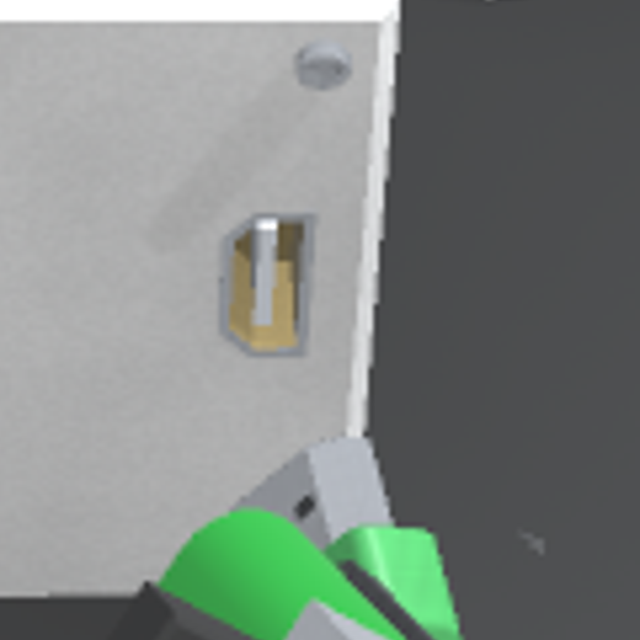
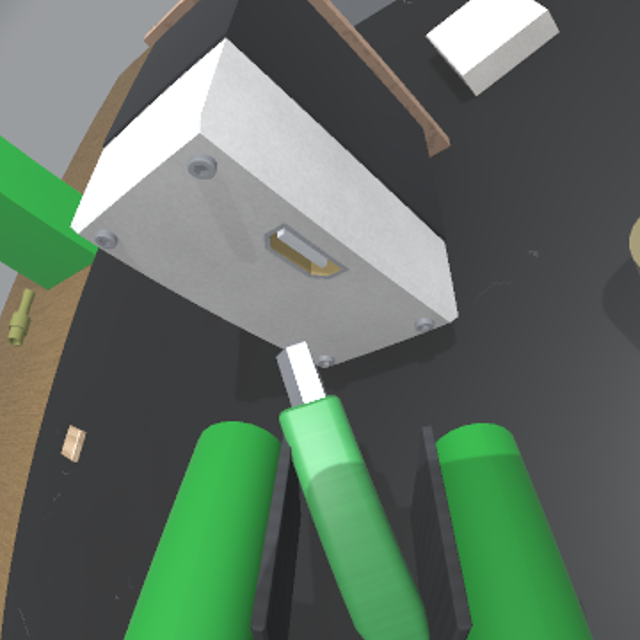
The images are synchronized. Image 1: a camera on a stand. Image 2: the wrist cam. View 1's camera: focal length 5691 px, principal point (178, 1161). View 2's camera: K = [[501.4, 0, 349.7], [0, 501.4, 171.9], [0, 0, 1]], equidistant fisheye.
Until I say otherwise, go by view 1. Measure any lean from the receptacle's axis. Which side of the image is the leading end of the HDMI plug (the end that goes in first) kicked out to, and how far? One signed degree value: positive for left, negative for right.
11°
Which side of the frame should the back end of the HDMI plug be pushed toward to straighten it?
Left
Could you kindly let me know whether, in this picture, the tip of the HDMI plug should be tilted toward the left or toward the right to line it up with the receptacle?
The tip should be tilted toward the right.
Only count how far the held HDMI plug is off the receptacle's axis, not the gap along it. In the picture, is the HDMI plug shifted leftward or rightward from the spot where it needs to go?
It's shifted rightward.
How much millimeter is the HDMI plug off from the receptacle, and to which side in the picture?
1 mm to the right
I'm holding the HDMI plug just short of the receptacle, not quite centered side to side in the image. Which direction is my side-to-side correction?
Leftward.
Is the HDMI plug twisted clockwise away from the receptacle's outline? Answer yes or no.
Yes
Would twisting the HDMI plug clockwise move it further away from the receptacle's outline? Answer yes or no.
Yes
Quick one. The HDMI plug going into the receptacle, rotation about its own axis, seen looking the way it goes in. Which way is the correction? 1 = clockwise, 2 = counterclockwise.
2
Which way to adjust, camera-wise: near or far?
Far.
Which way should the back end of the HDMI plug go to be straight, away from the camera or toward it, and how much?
Toward the camera, 15 degrees.
